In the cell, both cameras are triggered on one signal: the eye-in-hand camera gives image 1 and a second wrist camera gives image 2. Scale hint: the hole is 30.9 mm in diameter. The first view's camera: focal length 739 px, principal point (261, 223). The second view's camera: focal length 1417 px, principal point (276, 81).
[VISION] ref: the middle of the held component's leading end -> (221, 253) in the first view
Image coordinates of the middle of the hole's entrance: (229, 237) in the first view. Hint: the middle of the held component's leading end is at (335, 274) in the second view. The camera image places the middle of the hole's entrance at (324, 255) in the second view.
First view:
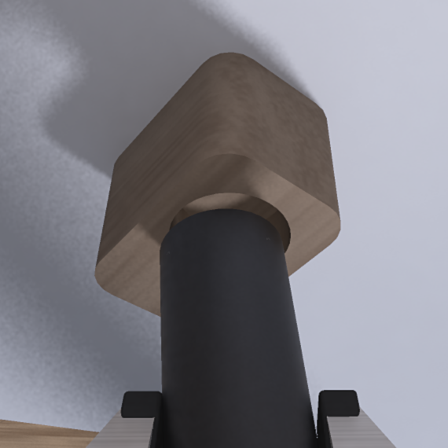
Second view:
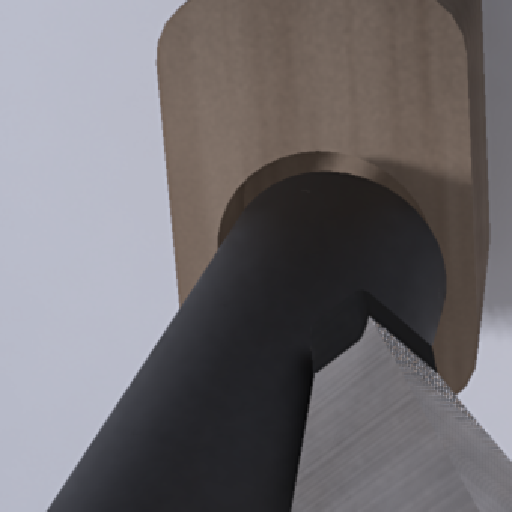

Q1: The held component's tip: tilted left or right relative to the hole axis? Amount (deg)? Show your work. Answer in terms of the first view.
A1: Tip at (221, 253)
50 mm back along its center line: (239, 438)
If it were straight, that would be at (217, 440)
The difference has a component of 22.4 px right
At about 5.06 px/mm, that's 22.4 / 5.06 = 4.4 mm
Its tail end leans asin(4.4 / 50) = 5° that way, so its tip points left
Final answer: Left, 5°

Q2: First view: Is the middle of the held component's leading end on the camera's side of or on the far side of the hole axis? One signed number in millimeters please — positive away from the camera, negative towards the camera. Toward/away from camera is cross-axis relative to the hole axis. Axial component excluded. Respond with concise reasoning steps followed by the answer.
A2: The first view: tip at (221, 253), hole at (229, 237)
The second view: tip at (335, 274), hole at (324, 255)
Let g be the gap along the axis, d the offset away from the first view's camera, and s the offset to the right in the first view
s ≈ -2.0 mm
In the first view it looks 3.9 mm out along the axis: 0.72 g + 0.69 d + 0.01 s = 3.9
In the second view it looks 2.3 mm across the axis (right is positive): -0.87 d - 0.49 s = 2.3
Solving: g = 6.9 mm, d = -1.5 mm
Final answer: -1.5

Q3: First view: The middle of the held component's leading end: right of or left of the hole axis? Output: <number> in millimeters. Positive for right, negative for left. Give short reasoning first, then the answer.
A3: Tip at (221, 253), hole at (229, 237)
Gap along the axis ≈ 6.8 mm
Pushed straight in, it lands at (222, 233)
Its miss has a component of 7.9 px left
Scale that way ≈ 3.97 px/mm
Offset = 7.9 / 3.97 = 2.0 mm
Final answer: -2.0
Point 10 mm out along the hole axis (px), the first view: (229, 267)
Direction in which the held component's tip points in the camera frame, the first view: [-0.11, -0.70, 0.70]
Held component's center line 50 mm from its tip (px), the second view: (235, 489)
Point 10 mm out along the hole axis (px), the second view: (313, 283)
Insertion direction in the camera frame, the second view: [0.18, -0.26, 0.95]
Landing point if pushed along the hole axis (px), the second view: (342, 255)
